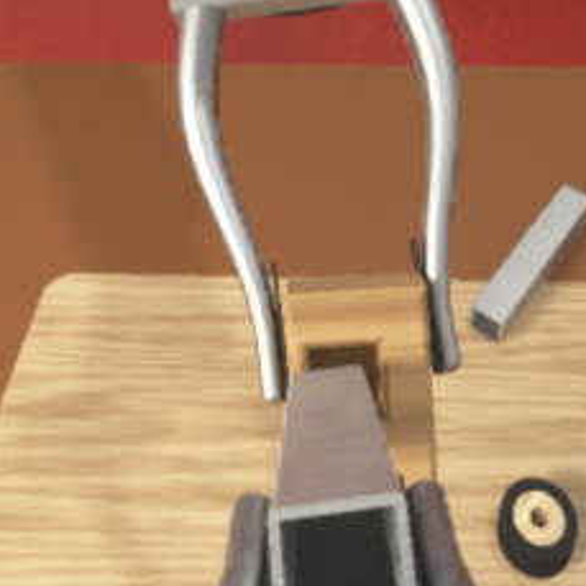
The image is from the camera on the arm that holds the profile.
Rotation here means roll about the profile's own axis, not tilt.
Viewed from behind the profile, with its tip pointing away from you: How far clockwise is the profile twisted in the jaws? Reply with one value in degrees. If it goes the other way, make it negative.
-3
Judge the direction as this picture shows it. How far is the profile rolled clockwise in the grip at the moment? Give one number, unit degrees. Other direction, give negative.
-3
